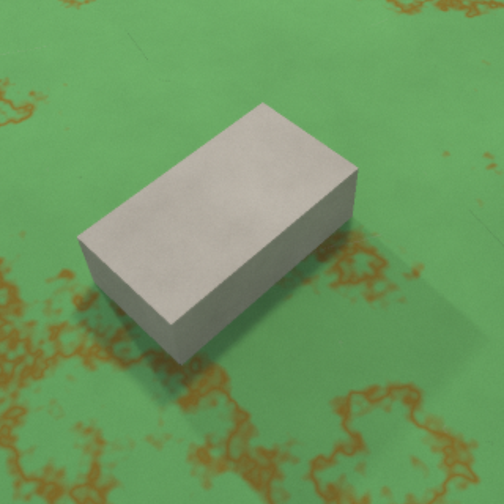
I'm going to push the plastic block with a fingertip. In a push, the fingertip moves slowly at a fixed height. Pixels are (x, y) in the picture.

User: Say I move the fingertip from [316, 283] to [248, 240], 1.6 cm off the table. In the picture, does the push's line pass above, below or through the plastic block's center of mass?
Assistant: Through it

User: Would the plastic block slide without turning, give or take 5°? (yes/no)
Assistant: yes
